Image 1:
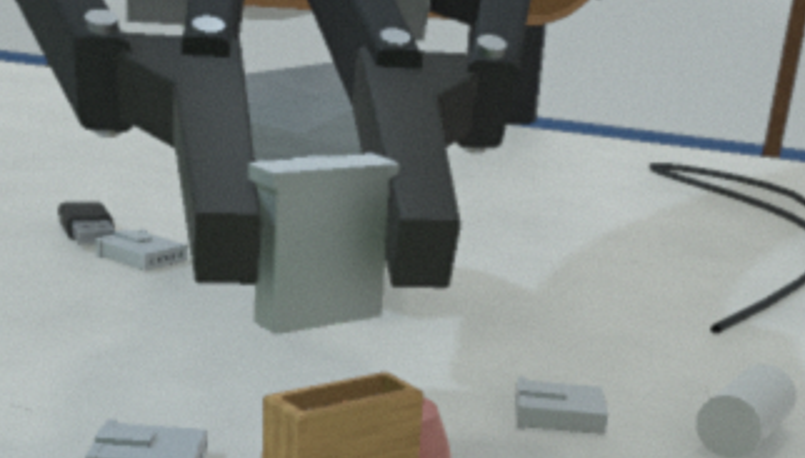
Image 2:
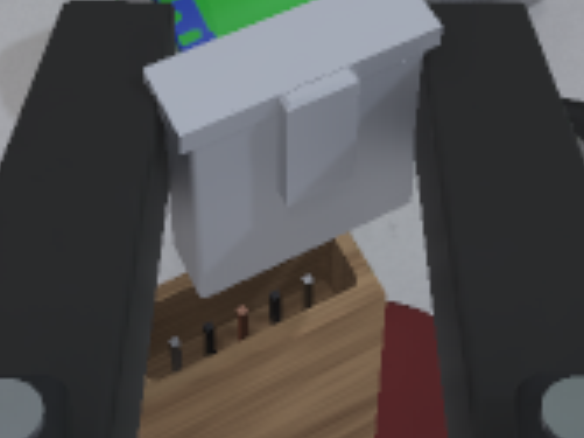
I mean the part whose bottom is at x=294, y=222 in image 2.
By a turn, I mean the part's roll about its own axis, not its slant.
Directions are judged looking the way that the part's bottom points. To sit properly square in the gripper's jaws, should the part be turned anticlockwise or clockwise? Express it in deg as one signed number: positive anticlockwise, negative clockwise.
-27.1
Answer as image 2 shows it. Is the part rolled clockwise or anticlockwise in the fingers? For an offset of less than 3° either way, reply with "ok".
Anticlockwise
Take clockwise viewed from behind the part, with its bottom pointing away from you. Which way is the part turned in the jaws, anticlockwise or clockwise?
Anticlockwise
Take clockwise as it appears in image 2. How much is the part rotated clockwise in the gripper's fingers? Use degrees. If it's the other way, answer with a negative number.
-27.1
